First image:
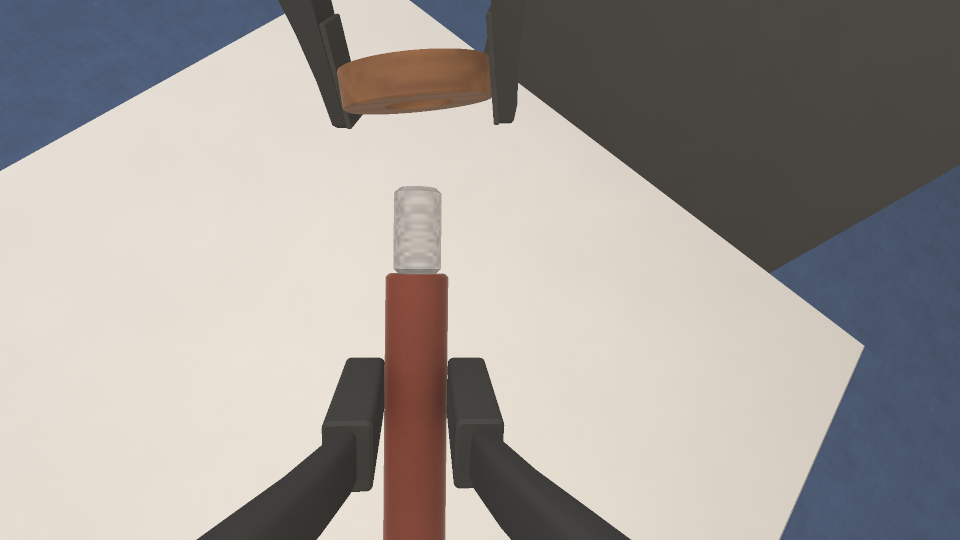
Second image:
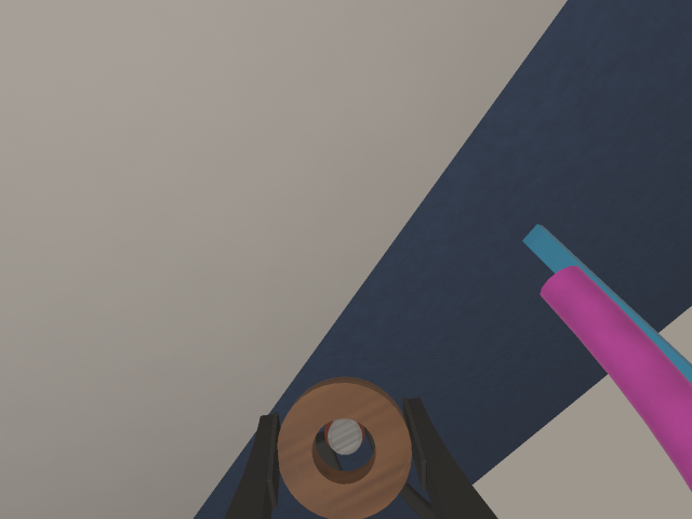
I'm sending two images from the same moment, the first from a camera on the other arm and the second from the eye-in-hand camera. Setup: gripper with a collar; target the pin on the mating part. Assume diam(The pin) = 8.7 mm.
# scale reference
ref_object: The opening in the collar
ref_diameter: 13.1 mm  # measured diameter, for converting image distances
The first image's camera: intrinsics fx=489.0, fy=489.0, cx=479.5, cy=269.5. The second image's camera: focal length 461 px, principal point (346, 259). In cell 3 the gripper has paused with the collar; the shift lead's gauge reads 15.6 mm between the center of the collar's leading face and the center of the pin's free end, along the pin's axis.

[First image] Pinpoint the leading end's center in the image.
(419, 104)
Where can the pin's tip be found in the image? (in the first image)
(418, 188)
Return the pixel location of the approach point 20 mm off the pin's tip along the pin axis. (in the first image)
(419, 79)
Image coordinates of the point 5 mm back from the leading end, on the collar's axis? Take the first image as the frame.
(416, 75)
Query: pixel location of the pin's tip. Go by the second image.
(345, 436)
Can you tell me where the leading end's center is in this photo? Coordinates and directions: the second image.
(345, 440)
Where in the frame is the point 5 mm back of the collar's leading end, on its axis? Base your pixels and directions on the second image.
(344, 448)
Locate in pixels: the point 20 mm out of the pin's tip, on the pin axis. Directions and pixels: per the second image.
(345, 444)
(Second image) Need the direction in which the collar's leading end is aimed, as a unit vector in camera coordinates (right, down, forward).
[0.05, 0.06, 1.00]
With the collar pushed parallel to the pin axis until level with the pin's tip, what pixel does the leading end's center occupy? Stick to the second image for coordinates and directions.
(345, 434)
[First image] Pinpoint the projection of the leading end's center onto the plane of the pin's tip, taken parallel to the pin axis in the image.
(419, 189)
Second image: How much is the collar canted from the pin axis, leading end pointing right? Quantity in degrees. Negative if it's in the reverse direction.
3
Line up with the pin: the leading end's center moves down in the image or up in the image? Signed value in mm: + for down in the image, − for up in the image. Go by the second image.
0.4
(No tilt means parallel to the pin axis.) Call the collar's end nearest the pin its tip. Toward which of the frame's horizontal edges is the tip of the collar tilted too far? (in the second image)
Toward the top edge
